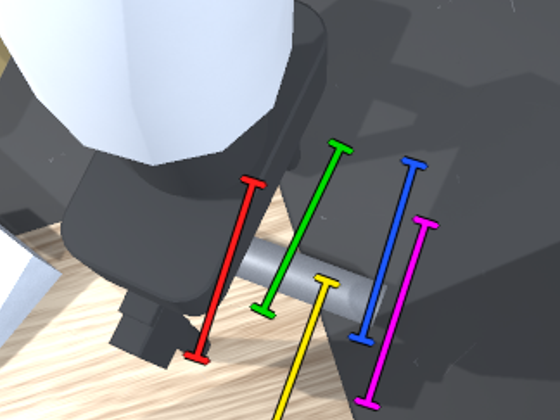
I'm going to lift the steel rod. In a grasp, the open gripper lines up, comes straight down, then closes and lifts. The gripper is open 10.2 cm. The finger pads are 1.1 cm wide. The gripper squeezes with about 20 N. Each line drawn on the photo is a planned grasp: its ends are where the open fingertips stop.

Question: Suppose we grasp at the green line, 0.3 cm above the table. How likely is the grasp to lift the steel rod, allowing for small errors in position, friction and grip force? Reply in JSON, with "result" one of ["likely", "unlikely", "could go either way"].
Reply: {"result": "likely"}
